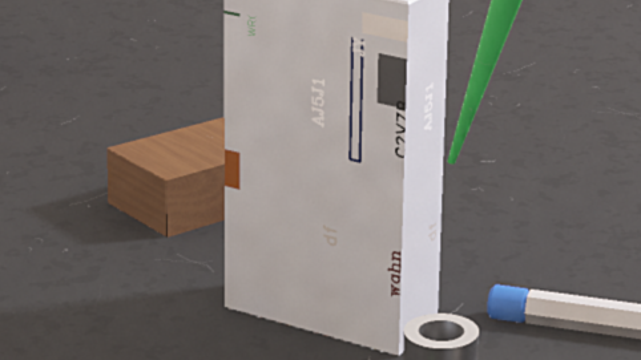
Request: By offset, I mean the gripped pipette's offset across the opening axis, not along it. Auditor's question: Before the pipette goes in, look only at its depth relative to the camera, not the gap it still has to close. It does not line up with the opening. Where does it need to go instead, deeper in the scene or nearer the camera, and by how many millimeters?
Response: Nearer the camera, 5.2 mm

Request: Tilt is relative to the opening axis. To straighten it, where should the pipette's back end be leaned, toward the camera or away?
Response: It should be leaned away from the camera.

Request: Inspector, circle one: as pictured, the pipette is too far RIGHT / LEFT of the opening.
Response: Right

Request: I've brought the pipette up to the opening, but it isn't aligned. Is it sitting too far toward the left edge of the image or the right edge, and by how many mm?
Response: The right edge, 0.6 mm

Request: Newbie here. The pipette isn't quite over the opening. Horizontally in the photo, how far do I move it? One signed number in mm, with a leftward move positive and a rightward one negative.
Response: +0.6 mm

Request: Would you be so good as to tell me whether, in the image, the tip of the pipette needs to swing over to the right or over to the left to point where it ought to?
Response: It needs to swing 14.2° over to the right.
